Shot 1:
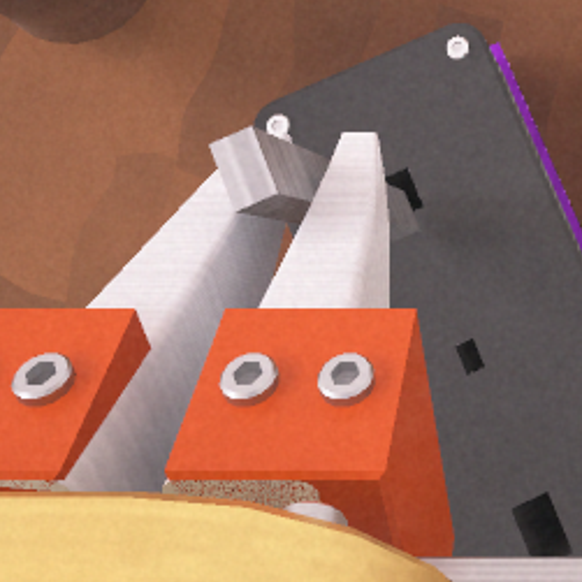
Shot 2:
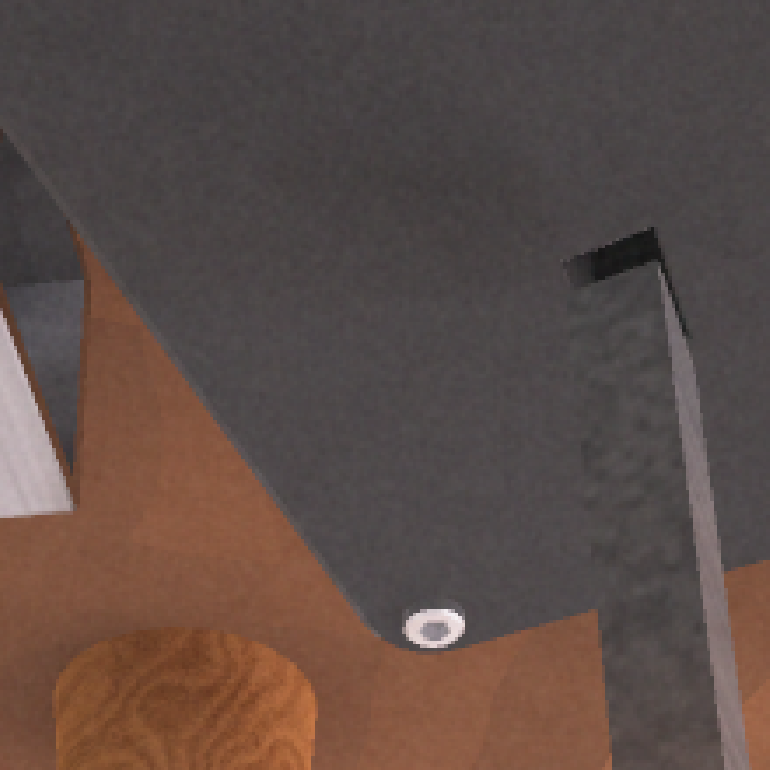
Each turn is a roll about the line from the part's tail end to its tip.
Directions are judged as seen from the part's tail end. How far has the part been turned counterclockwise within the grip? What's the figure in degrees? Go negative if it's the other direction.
+24
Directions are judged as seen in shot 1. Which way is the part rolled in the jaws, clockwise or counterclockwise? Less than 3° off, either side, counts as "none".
counterclockwise
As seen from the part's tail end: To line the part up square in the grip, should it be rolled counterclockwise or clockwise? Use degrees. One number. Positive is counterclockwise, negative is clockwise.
-24
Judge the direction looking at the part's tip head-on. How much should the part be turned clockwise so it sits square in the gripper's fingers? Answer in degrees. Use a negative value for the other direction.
-24
